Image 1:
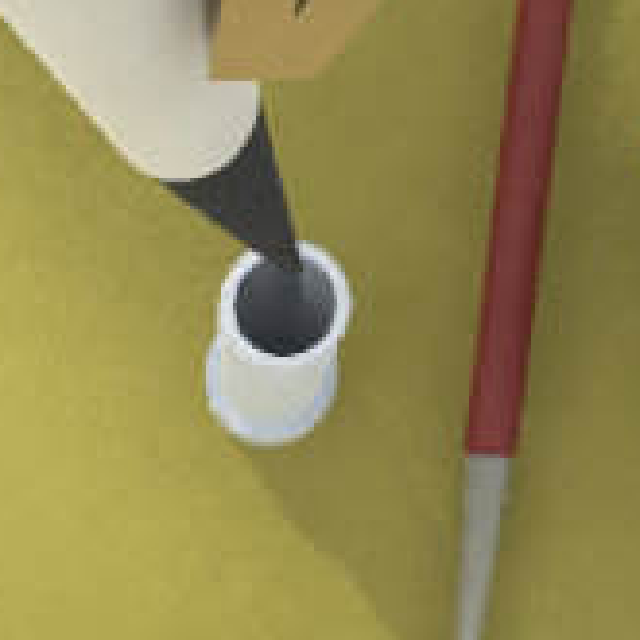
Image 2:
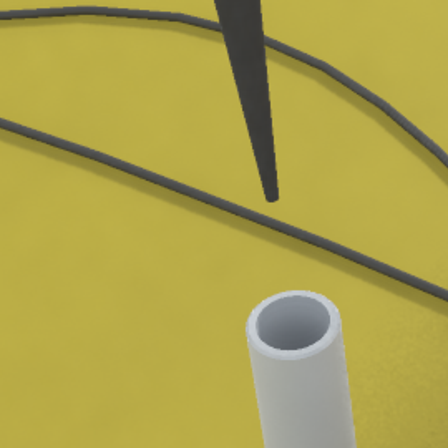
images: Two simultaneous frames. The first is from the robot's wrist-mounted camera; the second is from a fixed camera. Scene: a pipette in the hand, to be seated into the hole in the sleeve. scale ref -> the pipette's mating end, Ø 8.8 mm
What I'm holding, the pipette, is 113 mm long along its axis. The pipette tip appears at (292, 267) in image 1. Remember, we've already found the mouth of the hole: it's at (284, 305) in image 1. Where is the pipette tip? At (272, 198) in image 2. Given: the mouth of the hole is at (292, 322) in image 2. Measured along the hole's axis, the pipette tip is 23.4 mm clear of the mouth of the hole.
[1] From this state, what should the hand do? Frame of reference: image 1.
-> Swing the pipette's tail end 9° right, pivoting on its lower end. Then push it straight in.
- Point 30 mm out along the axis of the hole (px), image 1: (295, 249)
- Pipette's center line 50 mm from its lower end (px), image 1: (197, 125)
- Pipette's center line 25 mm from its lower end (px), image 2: (243, 34)
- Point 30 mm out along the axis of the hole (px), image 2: (269, 160)
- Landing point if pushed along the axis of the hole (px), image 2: (290, 323)
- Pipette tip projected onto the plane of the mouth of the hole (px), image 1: (284, 308)
